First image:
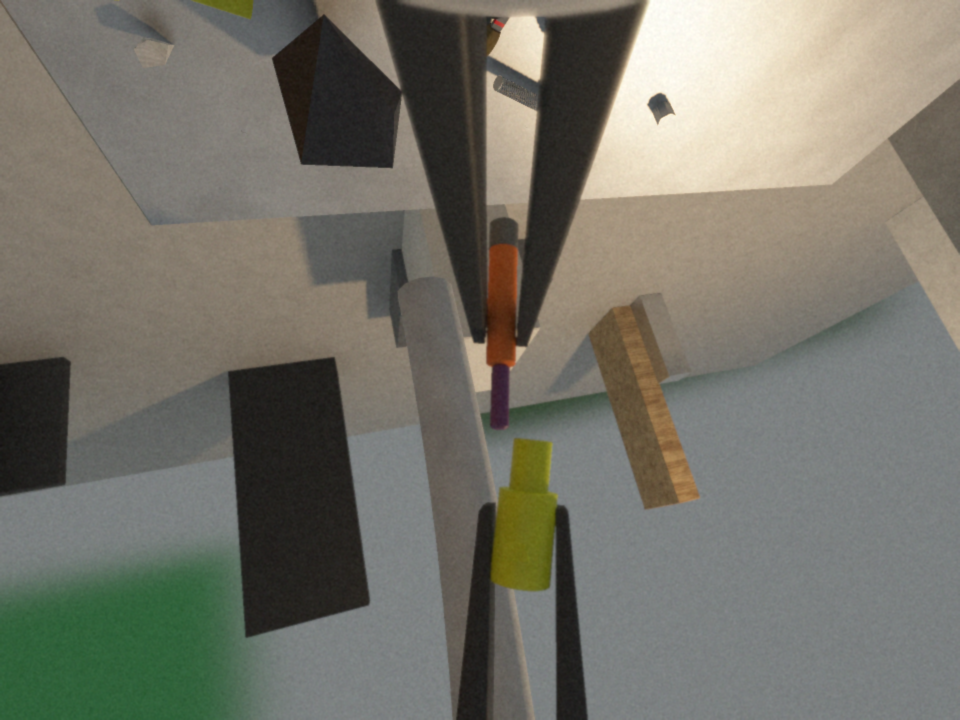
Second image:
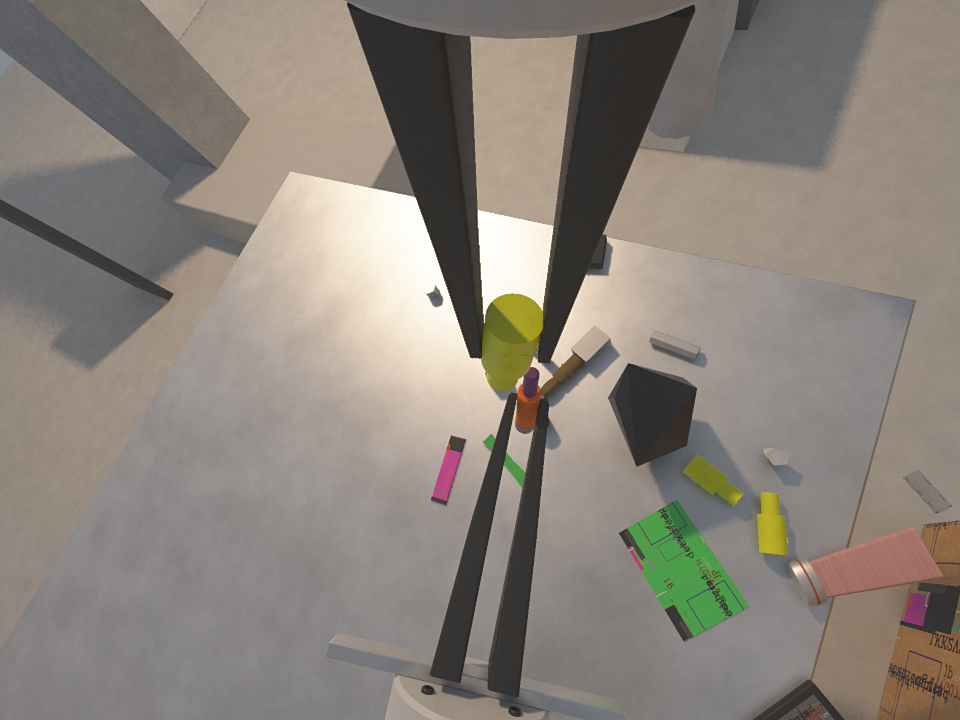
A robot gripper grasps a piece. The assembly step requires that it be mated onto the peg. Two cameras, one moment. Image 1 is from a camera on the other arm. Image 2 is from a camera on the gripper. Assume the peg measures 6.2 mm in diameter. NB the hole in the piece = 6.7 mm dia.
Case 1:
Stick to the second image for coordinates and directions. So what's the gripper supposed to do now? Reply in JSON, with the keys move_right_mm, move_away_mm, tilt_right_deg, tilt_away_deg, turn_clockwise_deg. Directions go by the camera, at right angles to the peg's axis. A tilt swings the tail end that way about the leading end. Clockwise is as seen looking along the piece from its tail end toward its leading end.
{"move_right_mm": 11.3, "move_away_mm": 3.6, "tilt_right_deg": -5, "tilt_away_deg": -5, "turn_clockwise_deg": 0}
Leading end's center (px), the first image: [533, 439]
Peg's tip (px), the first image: [499, 429]
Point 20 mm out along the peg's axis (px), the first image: [497, 492]
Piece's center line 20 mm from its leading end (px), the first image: [527, 504]
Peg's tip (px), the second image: [531, 373]
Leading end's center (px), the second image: [502, 376]
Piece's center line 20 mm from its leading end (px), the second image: [507, 352]
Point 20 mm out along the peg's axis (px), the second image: [534, 352]
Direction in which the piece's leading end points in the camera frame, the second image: [-0.06, 0.44, 0.89]
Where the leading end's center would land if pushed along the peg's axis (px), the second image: [502, 380]
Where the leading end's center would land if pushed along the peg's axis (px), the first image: [533, 428]
